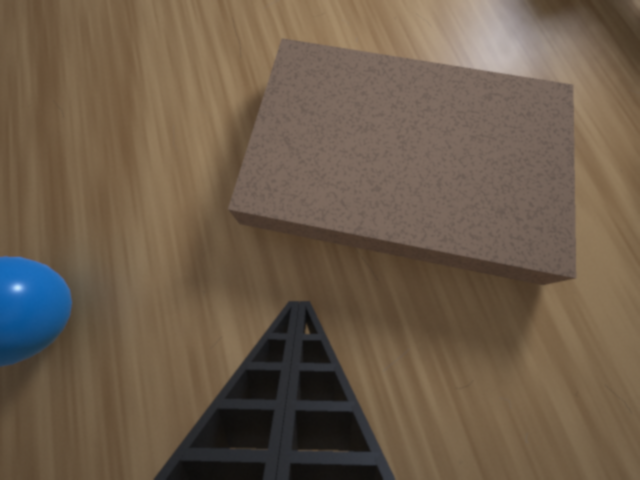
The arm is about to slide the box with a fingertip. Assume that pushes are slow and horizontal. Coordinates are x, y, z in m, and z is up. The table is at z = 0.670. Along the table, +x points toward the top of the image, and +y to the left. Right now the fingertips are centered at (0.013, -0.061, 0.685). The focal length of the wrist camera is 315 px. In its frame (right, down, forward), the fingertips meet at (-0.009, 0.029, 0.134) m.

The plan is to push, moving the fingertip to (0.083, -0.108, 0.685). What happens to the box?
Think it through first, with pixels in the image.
The push goes from (299, 309) to (399, 162).
In the image, it goes mostly up.
The center of mass is at (405, 154). Projected to the push's height, it's at (407, 149).
The push's line passes through the center of mass.
Pushing up, through the center of mass, slides it with almost no turn.
Answer: It slides along with almost no turn.

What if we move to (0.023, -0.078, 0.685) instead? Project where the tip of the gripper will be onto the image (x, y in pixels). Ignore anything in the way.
(340, 285)

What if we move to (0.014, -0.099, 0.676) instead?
(385, 308)
